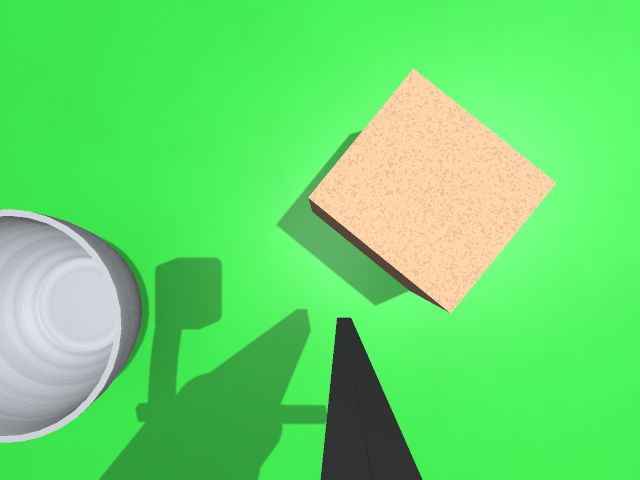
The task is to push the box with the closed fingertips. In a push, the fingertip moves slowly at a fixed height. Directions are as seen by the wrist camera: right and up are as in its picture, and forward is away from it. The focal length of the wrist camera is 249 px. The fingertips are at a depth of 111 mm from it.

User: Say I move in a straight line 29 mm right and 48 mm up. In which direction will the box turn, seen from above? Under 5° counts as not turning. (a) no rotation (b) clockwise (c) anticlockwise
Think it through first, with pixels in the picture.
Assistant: The push goes from [343, 329] to [408, 221].
In the picture, it goes mostly up.
The center of mass is at [411, 200]. Projected to the push's height, it's at [426, 192].
The push's line passes through the center of mass.
Pushing up, through the center of mass, slides it with almost no turn.
Answer: a

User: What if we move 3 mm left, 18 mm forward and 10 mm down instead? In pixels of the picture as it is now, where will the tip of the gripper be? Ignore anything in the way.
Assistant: [334, 336]
